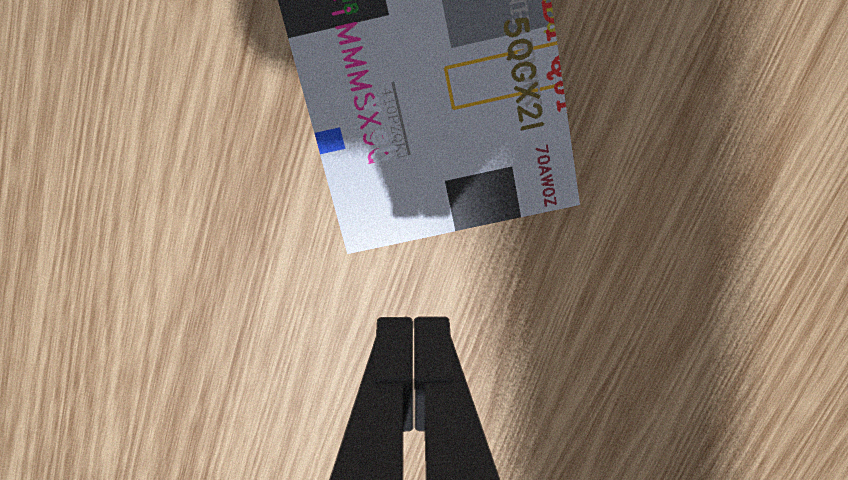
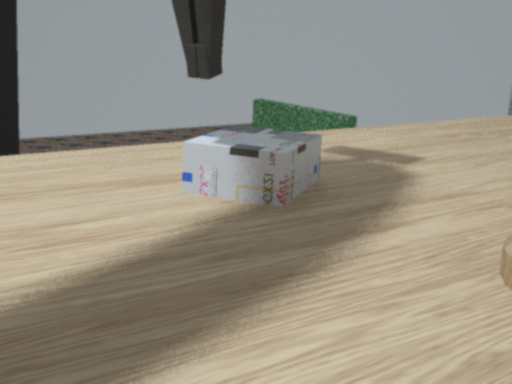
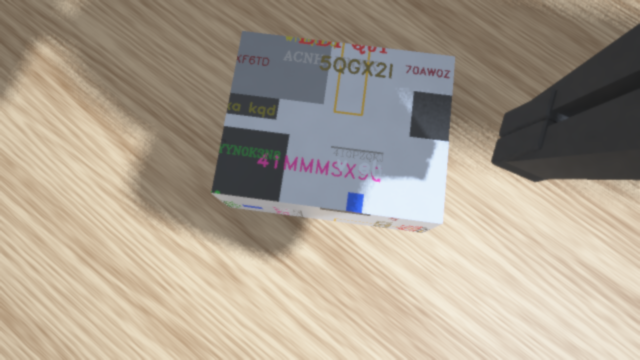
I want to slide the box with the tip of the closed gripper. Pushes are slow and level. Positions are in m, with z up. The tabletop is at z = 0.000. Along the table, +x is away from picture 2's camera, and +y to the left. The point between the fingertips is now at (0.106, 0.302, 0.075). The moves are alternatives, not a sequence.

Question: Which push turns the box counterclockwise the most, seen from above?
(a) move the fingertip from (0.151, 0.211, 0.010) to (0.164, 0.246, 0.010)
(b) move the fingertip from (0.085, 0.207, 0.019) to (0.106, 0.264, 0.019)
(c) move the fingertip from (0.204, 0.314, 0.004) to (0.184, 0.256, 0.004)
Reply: (a)

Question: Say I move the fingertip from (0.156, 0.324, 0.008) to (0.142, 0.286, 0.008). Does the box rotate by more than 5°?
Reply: Yes.

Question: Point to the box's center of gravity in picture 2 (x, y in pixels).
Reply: (255, 162)
